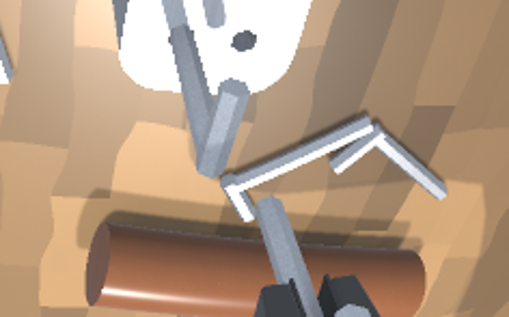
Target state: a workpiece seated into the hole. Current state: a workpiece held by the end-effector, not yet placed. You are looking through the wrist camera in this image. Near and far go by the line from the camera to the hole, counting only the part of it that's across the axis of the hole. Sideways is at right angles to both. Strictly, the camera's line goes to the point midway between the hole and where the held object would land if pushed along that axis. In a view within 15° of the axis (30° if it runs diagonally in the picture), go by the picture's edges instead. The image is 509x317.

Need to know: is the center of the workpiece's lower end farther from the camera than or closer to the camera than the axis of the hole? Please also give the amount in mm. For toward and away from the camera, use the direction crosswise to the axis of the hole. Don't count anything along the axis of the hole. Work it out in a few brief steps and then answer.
Leading end at (267,205), hole at (244,41)
Gap along the axis ≈ 35.0 mm
Pushed straight in, it lands at (231,88)
Its miss has a component of 39.7 px farther from the camera
Scale that way ≈ 3.66 px/mm
Offset = 39.7 / 3.66 = 10.8 mm
=> 10.8 mm farther

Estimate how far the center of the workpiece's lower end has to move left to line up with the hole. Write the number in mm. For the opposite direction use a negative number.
-5.9

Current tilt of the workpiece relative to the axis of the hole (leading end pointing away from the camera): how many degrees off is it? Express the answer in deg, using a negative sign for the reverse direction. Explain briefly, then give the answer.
If it were straight, the workpiece would be seen about 49° from end-on
It's seen about 42° from end-on
Its tail end leans 49 - 42 = 7° closer to the camera, so its leading end points farther from the camera
=> +7
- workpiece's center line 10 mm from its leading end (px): (280,241)
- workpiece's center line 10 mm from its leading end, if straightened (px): (280,246)
